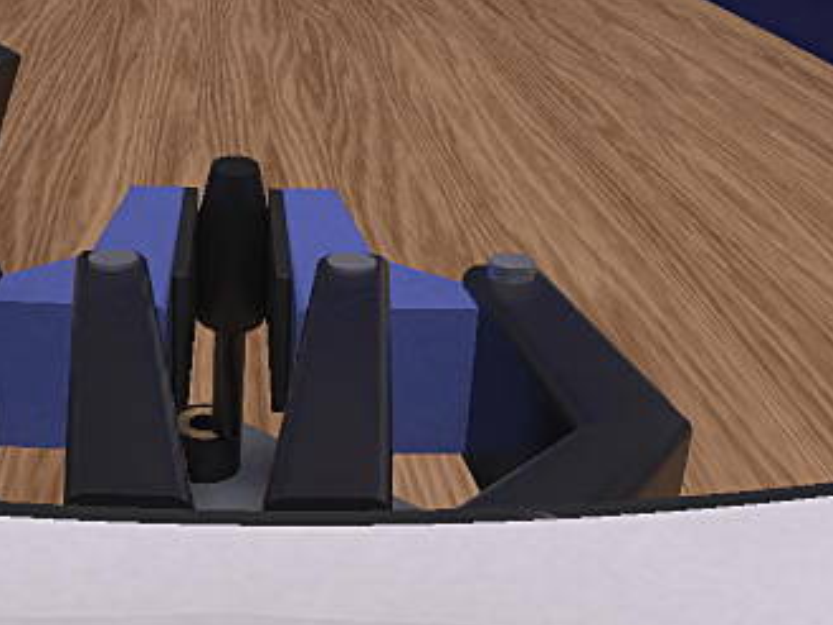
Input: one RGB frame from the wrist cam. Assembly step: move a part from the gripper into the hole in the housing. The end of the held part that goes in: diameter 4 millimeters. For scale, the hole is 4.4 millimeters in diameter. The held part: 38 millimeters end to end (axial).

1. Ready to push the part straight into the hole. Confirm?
No. Swing the part's back end 6° away from the viewer, pivoting on its bottom. Shift the part 2.9 mm to the left and 2.6 mm away from the viewer. Then guide it straight in.
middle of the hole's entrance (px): (204, 422)
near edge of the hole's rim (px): (204, 431)
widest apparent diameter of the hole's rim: 34 px
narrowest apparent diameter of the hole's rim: 18 px
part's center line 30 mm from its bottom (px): (233, 227)
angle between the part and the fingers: 81°
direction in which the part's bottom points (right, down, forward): [-0.02, 0.93, 0.35]

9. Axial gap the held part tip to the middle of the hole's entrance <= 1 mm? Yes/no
yes
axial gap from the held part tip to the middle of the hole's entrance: 0.3 mm
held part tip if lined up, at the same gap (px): (204, 421)
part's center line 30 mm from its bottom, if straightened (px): (231, 217)
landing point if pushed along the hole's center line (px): (226, 433)
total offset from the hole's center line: 3.8 mm
